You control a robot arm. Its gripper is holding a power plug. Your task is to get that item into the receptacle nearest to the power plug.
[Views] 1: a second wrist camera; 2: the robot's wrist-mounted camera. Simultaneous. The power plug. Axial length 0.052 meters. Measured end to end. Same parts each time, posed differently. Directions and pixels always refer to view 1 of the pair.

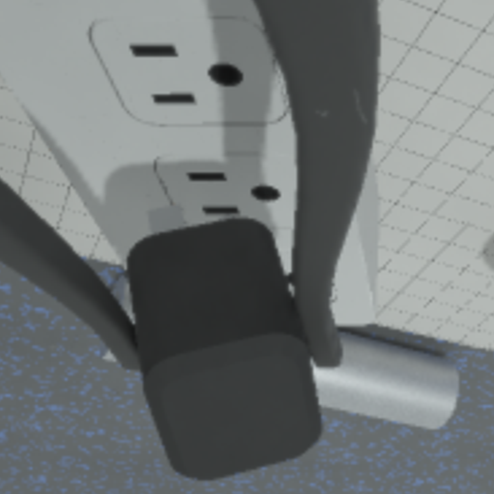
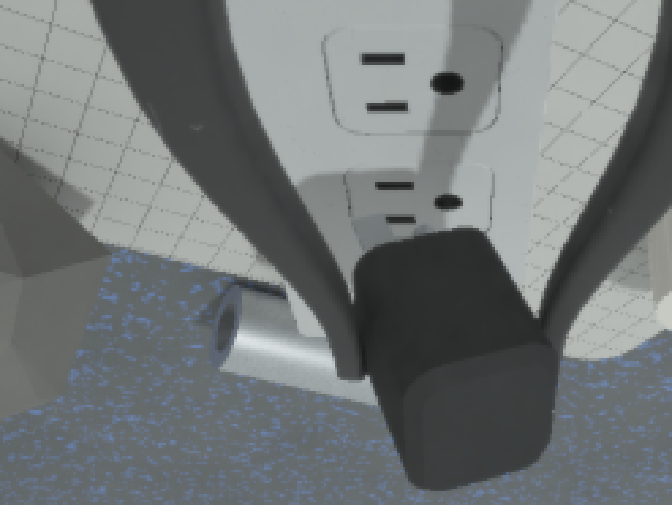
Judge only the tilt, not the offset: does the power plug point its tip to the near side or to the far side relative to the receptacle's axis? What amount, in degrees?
Far side, 23 degrees
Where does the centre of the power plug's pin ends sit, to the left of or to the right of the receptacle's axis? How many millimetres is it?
Left, 7.1 mm
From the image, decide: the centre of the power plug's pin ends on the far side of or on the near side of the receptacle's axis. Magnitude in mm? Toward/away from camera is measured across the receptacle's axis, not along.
Near side, 6.2 mm
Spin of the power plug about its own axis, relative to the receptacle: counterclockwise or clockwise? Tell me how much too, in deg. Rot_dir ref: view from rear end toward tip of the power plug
Clockwise, 3 degrees
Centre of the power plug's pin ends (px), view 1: [197, 229]
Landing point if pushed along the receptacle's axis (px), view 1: [205, 171]
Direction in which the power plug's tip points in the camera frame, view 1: [-0.33, -0.67, 0.67]

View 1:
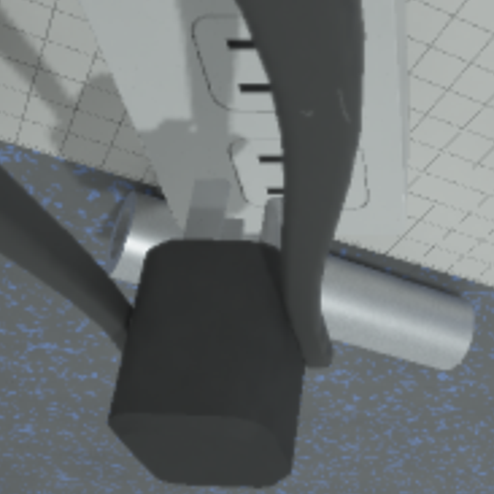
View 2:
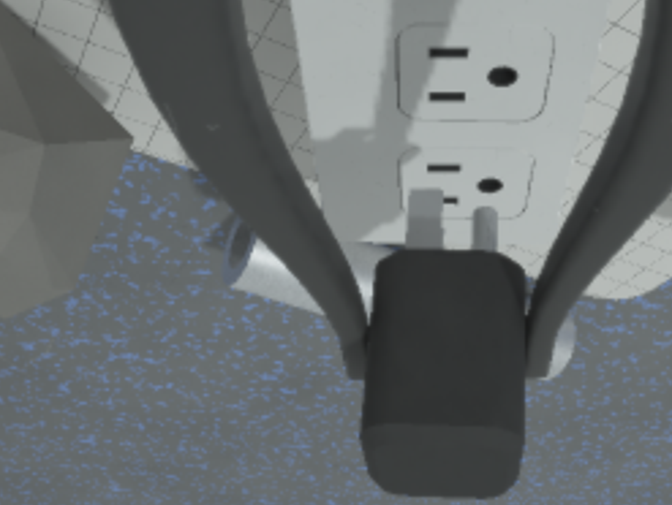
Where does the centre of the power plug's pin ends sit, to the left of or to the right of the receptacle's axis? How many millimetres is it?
Left, 2.7 mm
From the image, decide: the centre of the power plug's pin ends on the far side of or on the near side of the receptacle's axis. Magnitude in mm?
Far side, 4.8 mm
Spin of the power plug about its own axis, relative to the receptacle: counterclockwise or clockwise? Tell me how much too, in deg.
Counterclockwise, 2 degrees
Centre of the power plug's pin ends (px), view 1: [248, 201]
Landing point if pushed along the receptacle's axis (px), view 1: [262, 81]
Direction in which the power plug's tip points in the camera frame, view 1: [0.04, -0.89, 0.45]

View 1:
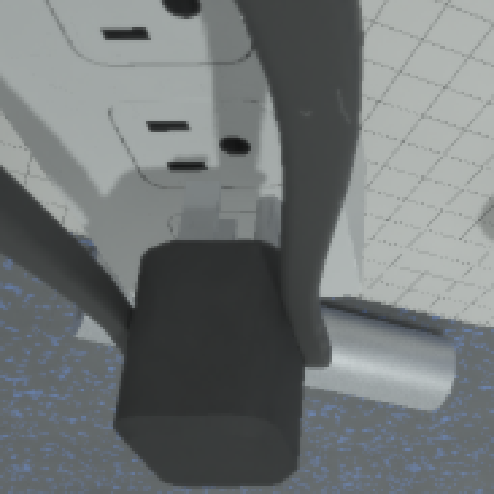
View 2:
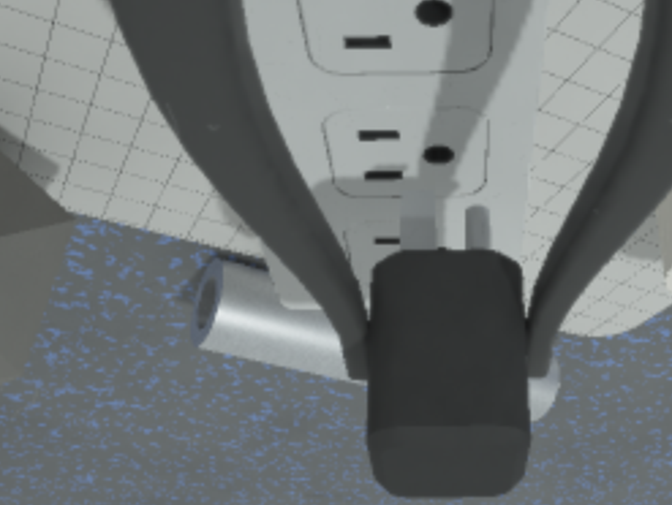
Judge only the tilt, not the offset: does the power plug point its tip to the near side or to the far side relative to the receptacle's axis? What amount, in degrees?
Far side, 1 degree
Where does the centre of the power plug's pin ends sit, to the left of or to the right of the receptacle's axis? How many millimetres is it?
Right, 7.6 mm
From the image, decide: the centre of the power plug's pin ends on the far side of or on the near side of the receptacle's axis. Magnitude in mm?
Far side, 0.4 mm
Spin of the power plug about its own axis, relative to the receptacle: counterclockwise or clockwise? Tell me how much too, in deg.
0 degrees
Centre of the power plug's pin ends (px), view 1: [239, 201]
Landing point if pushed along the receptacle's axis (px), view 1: [244, 154]
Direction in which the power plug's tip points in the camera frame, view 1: [-0.01, -0.89, 0.45]

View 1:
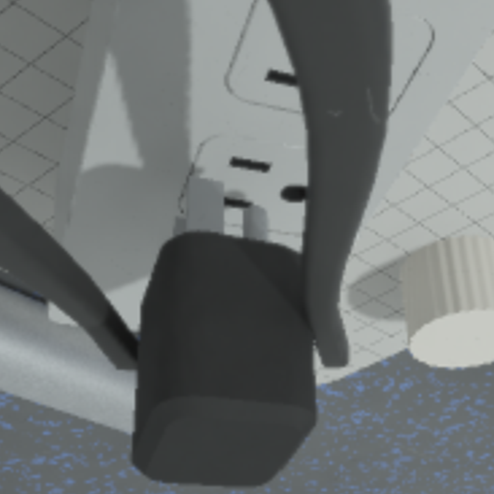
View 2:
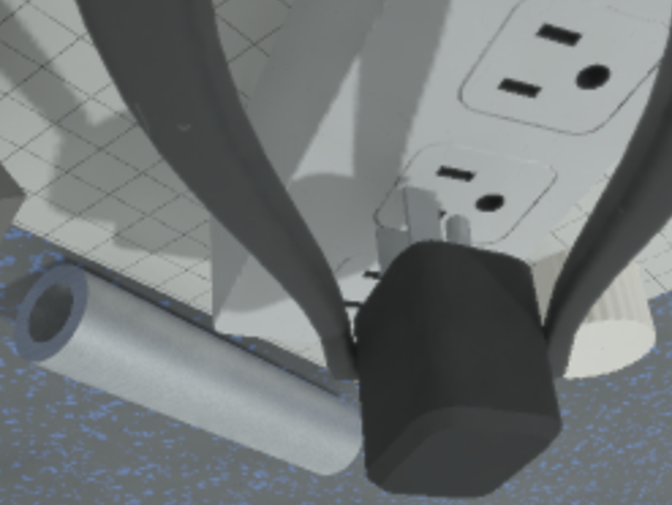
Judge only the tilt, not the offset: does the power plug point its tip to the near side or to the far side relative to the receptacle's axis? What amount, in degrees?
Far side, 2 degrees
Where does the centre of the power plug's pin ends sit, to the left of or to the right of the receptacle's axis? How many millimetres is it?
Left, 8.1 mm
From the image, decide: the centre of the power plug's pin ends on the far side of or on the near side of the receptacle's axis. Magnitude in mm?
Near side, 1.7 mm
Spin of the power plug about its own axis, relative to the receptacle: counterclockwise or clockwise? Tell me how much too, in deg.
0 degrees
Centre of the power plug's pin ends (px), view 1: [225, 205]
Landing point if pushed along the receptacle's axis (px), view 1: [224, 183]
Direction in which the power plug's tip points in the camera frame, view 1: [-0.12, -0.86, 0.50]
